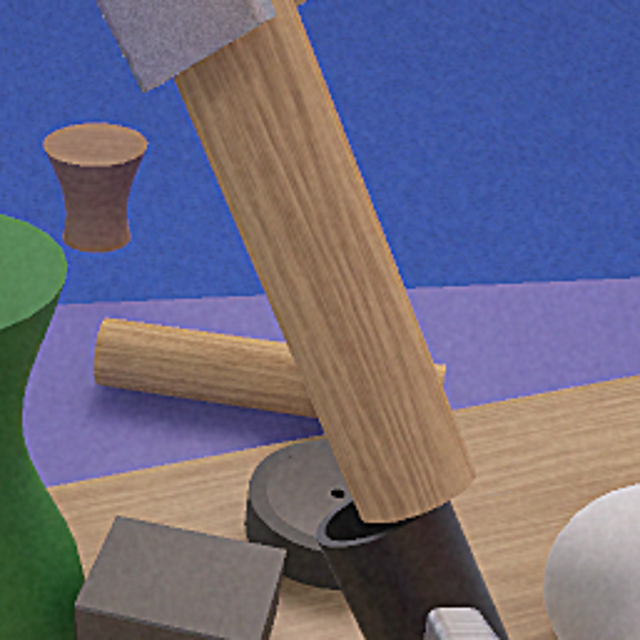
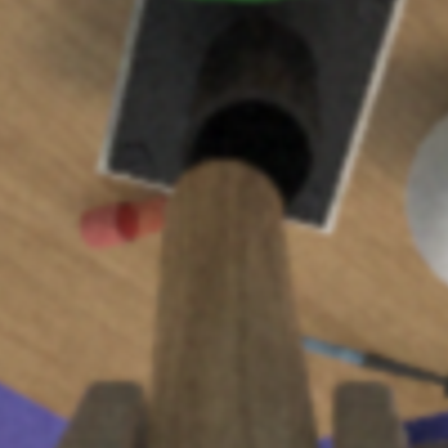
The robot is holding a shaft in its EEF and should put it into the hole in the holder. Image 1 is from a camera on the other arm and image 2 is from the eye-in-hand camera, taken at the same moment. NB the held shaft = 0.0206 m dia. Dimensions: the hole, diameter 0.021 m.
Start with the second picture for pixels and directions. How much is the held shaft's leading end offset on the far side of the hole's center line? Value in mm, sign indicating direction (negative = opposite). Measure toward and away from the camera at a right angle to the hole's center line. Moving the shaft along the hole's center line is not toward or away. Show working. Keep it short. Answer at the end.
The second picture: tip at (223,218), hole at (251,158)
The first picture: tip at (417,494), hole at (378,509)
Let g be the gap along the axis, d the offset away from the second picture's camera, and s the offset to the right in the second picture
s ≈ -3.8 mm
In the second picture it looks 10.5 mm out along the axis: 0.31 g + 0.95 d + 0.03 s = 10.5
In the first picture it looks -0.3 mm out along the axis: 0.93 g - 0.18 d + 0.32 s = -0.3
Solving: g = 3.0 mm, d = 10.2 mm
Final answer: 10.2
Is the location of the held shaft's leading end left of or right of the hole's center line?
Left
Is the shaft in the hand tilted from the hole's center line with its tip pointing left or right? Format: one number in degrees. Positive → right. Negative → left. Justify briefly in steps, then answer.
Tip at (223,218)
50 mm back along its center line: (228,348)
If it were straight, that would be at (205,347)
The difference has a component of 22.5 px right
At about 7.28 px/mm, that's 22.5 / 7.28 = 3.1 mm
Its rear end leans asin(3.1 / 50) = 4° that way, so its tip points left
Final answer: -4
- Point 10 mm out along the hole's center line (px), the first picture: (356,462)
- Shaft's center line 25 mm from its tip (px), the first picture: (363,362)
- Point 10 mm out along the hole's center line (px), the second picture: (250,177)
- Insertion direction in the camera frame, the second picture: [0.02, -0.46, 0.89]
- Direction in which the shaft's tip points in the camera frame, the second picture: [-0.05, -0.46, 0.89]
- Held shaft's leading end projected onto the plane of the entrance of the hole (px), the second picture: (223,212)
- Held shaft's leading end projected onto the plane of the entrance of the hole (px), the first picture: (423,508)
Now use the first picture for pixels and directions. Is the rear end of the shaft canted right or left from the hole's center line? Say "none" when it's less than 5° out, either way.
none
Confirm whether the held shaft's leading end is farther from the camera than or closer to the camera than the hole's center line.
Closer
